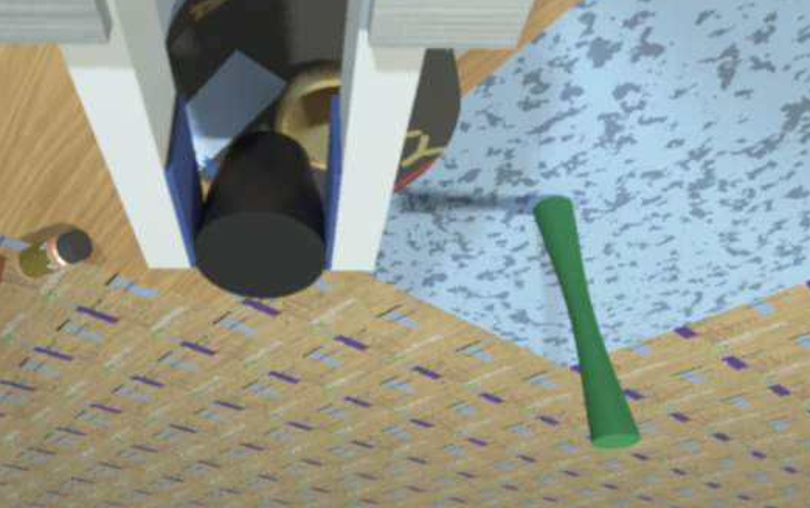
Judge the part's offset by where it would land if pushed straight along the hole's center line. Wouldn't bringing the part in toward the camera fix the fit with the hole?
Yes
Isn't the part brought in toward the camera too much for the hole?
No
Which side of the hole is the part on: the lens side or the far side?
the far side
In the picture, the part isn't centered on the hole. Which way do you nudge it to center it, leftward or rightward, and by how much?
Rightward, 18.4 mm
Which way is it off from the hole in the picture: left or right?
Left
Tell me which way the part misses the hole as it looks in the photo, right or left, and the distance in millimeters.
Left, 18.4 millimeters
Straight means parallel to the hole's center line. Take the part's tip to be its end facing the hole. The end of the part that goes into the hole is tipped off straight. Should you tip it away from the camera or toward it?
toward
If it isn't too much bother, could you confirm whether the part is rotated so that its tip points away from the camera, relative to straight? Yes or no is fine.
Yes
